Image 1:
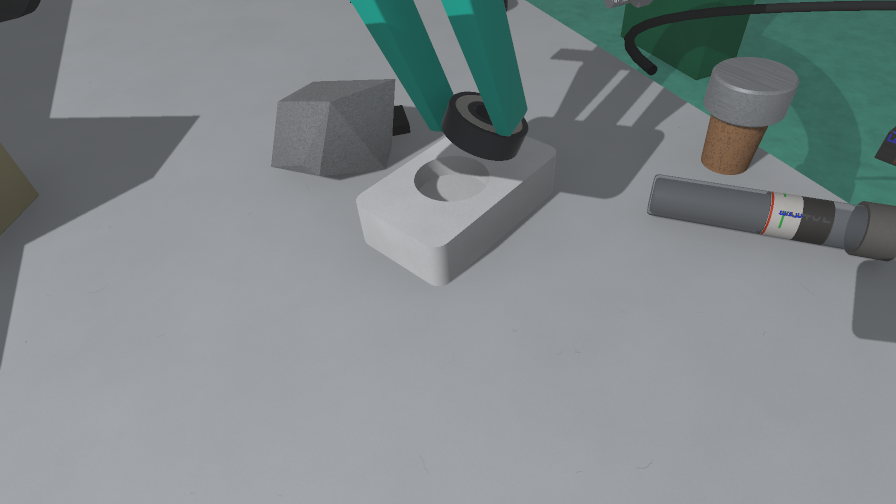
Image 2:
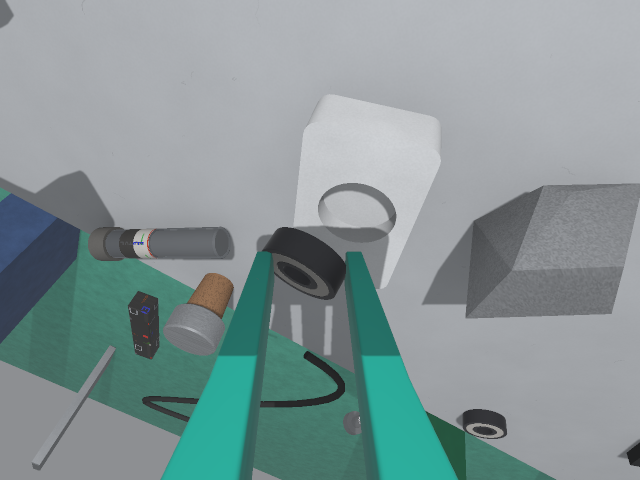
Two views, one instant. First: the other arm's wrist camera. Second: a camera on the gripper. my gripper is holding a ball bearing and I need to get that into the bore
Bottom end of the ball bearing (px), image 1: (480, 136)
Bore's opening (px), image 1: (451, 177)
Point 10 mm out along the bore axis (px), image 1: (450, 157)
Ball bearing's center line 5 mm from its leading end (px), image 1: (485, 124)
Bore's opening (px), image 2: (356, 214)
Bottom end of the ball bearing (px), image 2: (310, 254)
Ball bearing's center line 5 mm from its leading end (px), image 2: (303, 265)
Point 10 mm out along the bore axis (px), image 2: (351, 232)
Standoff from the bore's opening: 22.8 mm
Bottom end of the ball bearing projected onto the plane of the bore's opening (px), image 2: (323, 213)
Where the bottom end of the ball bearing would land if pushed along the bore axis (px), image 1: (481, 184)

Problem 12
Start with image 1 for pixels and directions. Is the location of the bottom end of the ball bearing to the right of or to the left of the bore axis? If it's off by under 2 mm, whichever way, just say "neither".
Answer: Right

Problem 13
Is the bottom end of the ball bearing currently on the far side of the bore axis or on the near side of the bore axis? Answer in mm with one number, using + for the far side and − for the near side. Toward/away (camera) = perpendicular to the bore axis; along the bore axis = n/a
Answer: -5.9

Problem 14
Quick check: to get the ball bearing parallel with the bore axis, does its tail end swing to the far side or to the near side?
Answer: Near side

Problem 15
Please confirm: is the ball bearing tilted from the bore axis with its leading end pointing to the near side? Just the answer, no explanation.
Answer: Yes

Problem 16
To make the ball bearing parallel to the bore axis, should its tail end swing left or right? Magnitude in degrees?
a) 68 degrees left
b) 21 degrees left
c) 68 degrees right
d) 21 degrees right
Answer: b

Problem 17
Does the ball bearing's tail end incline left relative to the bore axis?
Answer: No

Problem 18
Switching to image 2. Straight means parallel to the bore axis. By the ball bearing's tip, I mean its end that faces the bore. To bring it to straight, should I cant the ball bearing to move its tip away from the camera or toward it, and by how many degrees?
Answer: Tip away from the camera, 17°
